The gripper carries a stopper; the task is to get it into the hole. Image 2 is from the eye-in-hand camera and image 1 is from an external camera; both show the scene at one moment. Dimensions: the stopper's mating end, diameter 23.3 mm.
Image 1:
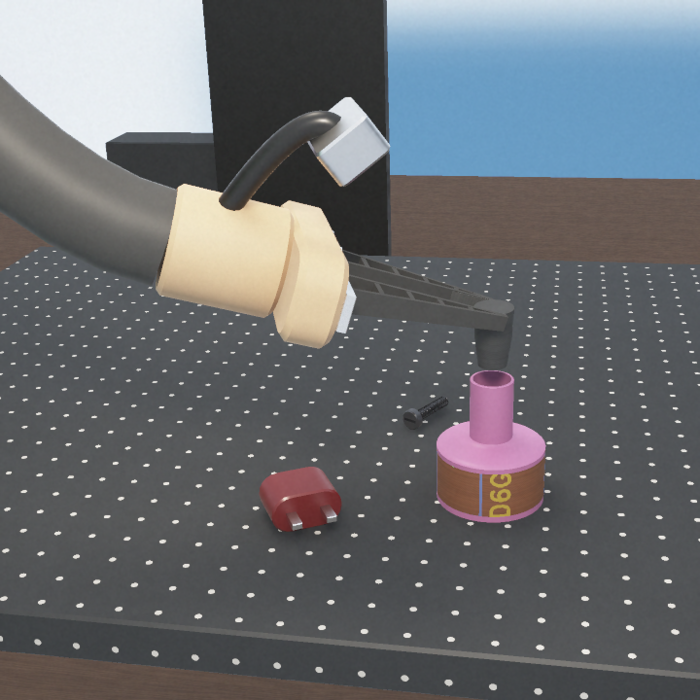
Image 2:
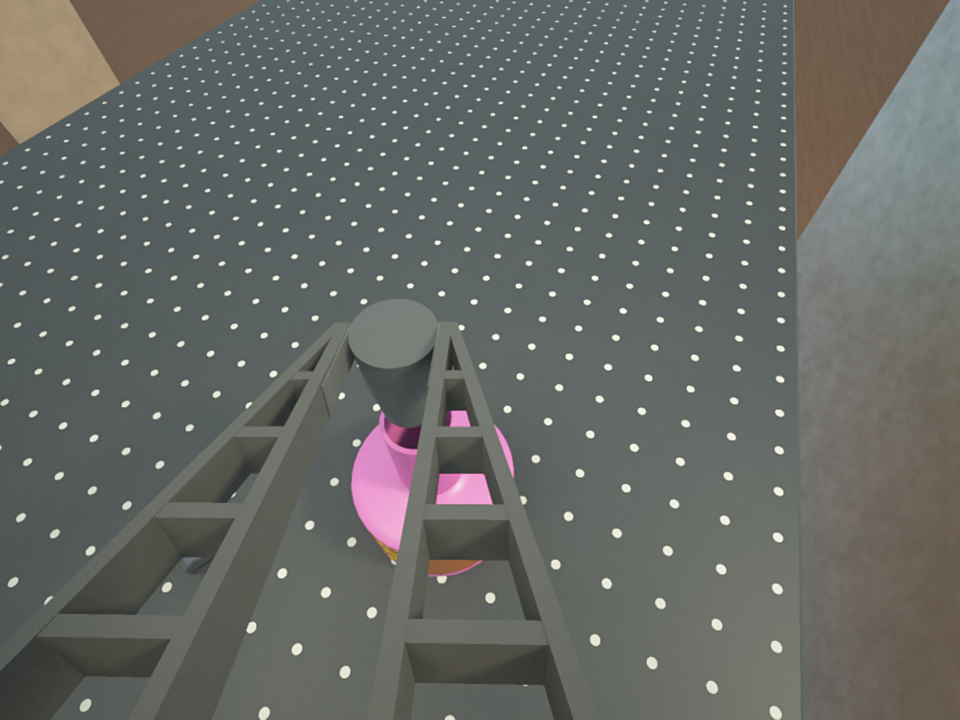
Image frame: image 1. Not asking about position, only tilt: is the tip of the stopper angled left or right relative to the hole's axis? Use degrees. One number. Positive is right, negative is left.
-1
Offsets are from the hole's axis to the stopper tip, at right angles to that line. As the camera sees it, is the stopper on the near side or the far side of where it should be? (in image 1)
the far side
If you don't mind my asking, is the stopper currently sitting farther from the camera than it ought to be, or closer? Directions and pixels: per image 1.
farther
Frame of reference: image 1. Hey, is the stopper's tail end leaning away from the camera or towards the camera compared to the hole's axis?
towards
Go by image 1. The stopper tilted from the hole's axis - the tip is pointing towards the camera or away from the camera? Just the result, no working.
away
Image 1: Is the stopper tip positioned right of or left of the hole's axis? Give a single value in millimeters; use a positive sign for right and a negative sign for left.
0.0
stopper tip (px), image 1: (492, 364)
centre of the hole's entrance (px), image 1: (492, 378)
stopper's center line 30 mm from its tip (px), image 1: (493, 319)
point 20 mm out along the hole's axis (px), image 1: (492, 349)
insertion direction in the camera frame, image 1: [0.03, 0.92, 0.38]
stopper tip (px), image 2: (409, 403)
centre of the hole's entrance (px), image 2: (417, 418)
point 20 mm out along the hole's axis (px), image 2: (409, 387)
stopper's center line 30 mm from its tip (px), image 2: (397, 350)
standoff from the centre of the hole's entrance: 9.2 mm
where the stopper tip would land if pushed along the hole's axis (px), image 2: (413, 417)
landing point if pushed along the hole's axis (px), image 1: (492, 377)
